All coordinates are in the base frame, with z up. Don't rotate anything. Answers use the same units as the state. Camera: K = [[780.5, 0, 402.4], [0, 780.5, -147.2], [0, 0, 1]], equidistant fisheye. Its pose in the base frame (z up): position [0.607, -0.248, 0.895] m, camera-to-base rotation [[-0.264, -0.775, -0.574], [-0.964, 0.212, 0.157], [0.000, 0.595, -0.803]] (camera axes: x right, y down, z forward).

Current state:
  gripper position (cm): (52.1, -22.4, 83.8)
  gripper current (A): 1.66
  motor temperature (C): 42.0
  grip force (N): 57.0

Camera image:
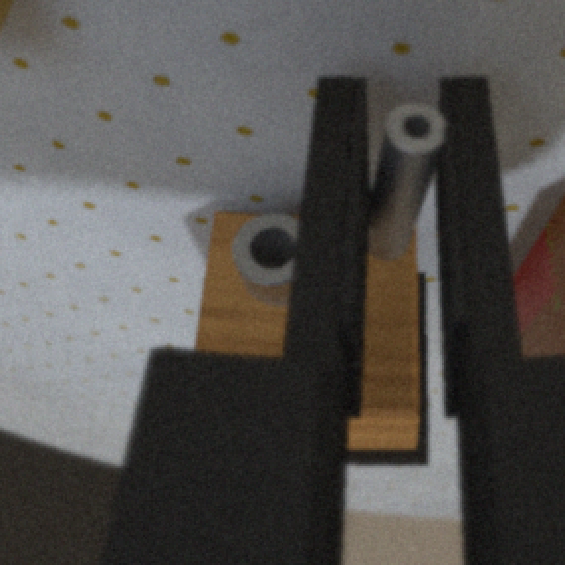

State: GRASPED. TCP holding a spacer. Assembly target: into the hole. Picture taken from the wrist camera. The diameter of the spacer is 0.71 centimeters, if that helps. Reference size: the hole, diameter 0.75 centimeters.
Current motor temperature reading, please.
42.0 C
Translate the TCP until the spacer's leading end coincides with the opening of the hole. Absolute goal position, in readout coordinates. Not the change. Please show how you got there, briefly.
Now at (52.1, -22.4, 83.8)
Move by (-0.3, 1.9, -0.2)
x: 52.1 - 0.3 = 51.8
y: -22.4 + 1.9 = -20.5
z: 83.8 - 0.2 = 83.6
=> (51.8, -20.5, 83.6)
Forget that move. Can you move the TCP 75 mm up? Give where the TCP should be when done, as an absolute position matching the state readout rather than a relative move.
(52.1, -22.4, 91.3)
